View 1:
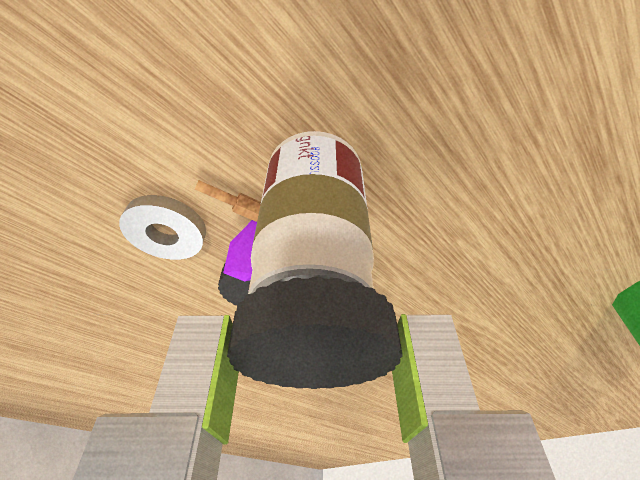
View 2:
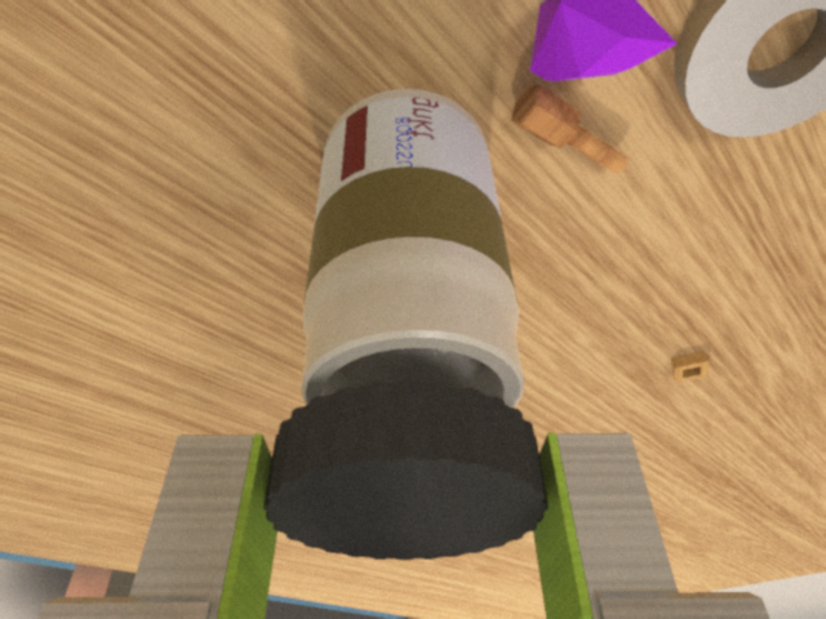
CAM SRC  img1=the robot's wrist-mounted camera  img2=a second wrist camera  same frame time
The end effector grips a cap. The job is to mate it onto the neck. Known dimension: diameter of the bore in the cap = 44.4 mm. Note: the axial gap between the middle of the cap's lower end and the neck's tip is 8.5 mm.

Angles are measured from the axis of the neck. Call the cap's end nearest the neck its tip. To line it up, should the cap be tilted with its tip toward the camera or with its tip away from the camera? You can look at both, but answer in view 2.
Tilt it 2° with its tip toward the camera.
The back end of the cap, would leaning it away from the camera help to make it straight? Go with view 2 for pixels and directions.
Yes
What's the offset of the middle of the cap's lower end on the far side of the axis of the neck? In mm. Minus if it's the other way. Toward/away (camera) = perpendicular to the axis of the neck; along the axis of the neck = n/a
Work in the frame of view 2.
4.8
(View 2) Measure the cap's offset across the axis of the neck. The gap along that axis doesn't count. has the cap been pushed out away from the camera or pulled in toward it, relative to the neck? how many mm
pushed out away from the camera, 4.8 mm
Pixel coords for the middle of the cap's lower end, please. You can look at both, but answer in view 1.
(315, 321)
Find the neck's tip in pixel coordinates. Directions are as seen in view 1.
(311, 305)
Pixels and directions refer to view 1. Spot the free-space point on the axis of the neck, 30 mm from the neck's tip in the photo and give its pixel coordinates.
(308, 397)
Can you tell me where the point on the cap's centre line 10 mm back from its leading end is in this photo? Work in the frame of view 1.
(315, 352)
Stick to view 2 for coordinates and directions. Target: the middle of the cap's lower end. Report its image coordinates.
(406, 450)
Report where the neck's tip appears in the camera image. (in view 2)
(413, 399)
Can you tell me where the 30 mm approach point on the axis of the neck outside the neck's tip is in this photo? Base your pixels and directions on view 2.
(418, 561)
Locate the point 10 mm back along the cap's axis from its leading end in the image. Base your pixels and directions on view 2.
(406, 501)
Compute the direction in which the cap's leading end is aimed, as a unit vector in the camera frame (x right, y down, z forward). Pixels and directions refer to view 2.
[-0.01, -0.76, 0.65]
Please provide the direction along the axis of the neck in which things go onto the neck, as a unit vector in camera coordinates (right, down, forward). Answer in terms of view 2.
[-0.03, -0.78, 0.63]
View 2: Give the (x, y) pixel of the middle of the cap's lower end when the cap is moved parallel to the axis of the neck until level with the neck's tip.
(405, 411)
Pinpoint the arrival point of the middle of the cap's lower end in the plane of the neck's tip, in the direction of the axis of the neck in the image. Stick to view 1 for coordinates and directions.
(315, 298)
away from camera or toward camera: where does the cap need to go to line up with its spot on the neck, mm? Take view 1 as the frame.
away from camera, 4.8 mm
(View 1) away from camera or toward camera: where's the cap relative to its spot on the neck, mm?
toward camera, 4.8 mm
